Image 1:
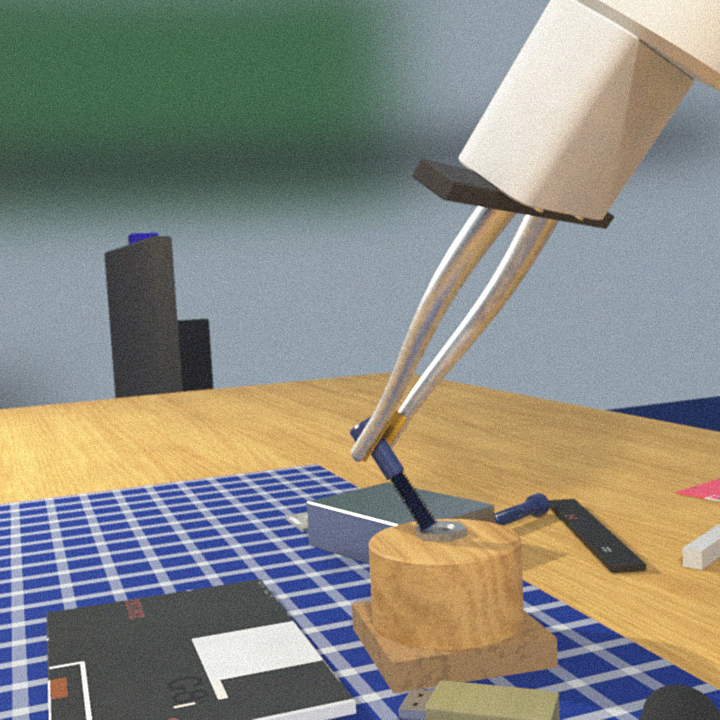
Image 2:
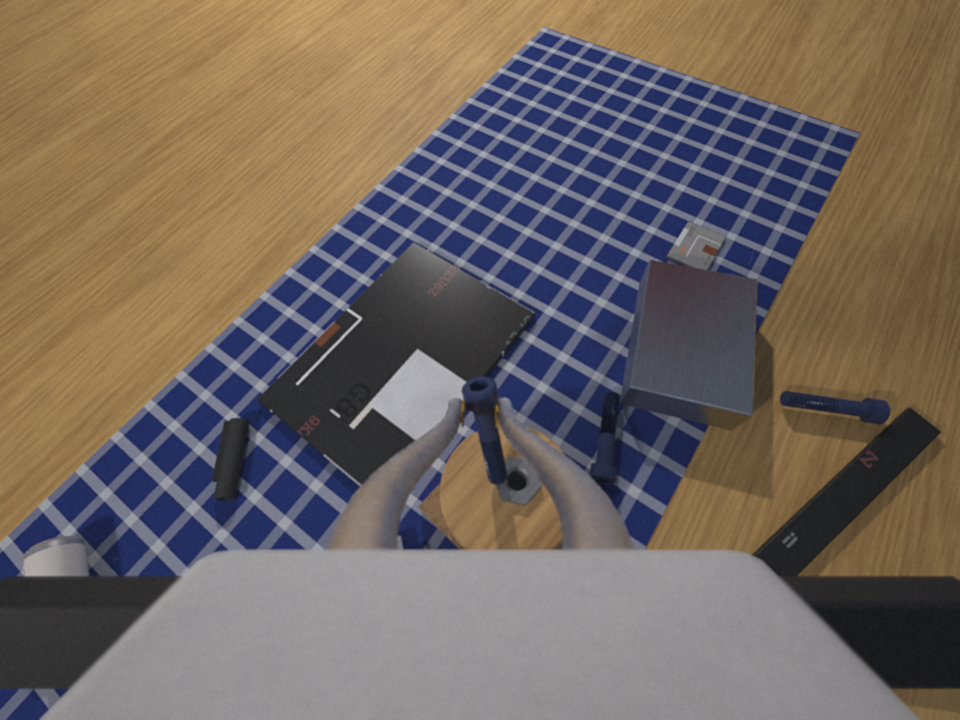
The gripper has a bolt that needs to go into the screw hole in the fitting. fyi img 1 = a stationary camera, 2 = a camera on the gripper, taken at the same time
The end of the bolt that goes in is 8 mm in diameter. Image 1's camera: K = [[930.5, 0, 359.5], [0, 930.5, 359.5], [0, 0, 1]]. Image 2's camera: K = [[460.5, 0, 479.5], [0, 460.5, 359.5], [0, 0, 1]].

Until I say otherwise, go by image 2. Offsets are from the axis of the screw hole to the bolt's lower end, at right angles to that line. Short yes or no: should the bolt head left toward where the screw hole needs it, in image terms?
No
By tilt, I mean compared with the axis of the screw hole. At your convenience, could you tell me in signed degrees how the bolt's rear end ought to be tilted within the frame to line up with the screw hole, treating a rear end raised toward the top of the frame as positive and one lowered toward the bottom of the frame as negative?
-31°
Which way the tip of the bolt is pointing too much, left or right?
It points too much to the right.
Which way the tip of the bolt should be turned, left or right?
It should be turned to the left.
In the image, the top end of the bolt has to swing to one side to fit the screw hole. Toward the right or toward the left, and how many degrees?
Toward the right, 7°
